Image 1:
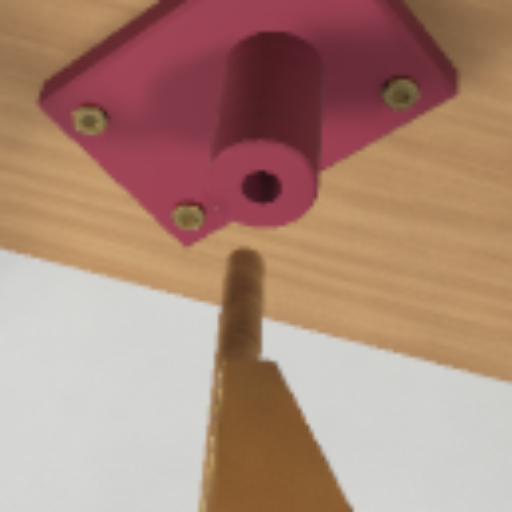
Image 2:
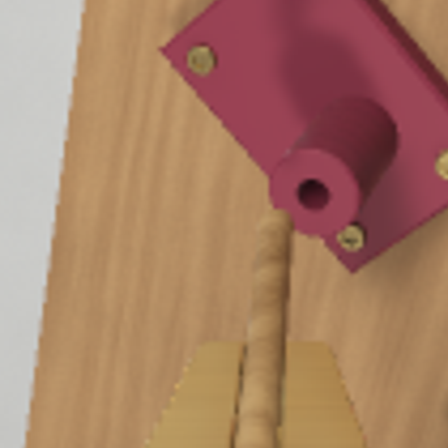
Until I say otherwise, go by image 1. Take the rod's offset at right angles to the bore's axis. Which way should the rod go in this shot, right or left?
It should go right.

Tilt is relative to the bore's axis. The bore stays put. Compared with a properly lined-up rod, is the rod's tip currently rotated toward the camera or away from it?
The tip is rotated 16° away from the camera.

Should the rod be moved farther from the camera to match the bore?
No

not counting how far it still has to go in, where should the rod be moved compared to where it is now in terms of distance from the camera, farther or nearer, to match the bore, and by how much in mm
nearer, 1.5 mm

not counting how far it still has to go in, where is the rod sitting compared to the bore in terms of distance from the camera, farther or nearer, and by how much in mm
farther, 1.5 mm
